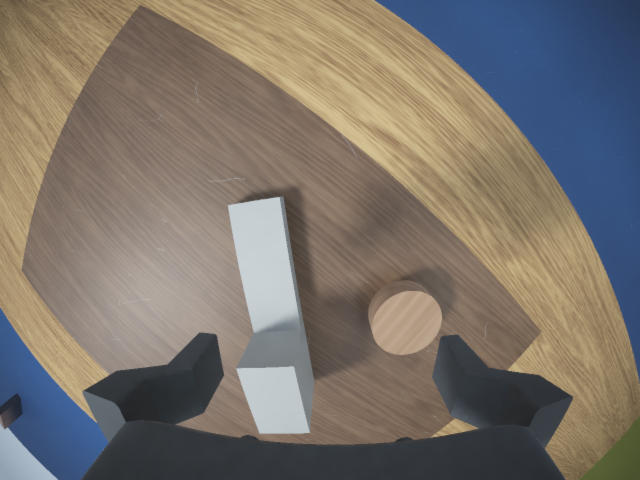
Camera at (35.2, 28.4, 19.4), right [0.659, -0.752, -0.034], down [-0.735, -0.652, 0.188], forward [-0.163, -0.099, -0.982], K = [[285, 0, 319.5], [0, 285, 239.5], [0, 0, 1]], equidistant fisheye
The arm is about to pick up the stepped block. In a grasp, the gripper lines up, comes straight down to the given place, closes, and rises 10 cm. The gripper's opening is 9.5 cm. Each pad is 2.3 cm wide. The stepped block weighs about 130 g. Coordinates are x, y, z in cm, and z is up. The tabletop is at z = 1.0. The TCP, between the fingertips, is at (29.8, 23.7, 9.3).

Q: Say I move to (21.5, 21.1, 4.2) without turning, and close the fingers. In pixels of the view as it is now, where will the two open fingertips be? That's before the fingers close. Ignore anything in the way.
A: (216, 400) and (344, 409)

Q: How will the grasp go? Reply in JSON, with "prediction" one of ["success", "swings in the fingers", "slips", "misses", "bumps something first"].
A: {"prediction": "success"}
